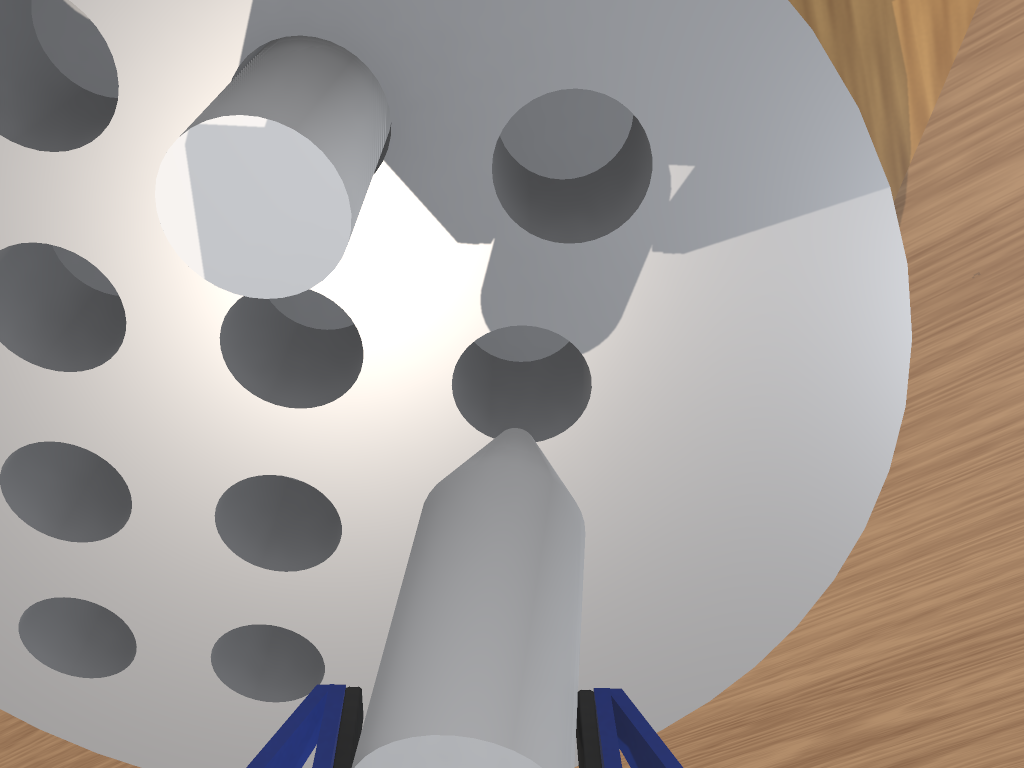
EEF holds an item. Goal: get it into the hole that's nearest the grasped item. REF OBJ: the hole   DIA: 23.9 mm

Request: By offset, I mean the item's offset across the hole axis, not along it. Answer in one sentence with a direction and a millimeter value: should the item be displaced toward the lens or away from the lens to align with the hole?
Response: It should be displaced 1.7 mm away from the lens.
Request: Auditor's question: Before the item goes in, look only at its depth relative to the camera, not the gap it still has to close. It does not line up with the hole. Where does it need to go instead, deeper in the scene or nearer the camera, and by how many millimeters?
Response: Deeper in the scene, 1.7 mm
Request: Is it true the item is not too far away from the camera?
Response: Yes
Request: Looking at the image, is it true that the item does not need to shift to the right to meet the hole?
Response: No
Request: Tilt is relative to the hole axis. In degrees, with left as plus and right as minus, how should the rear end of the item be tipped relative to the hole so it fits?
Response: -5°
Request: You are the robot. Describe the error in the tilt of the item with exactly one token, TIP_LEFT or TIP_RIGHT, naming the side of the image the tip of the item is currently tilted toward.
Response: TIP_RIGHT
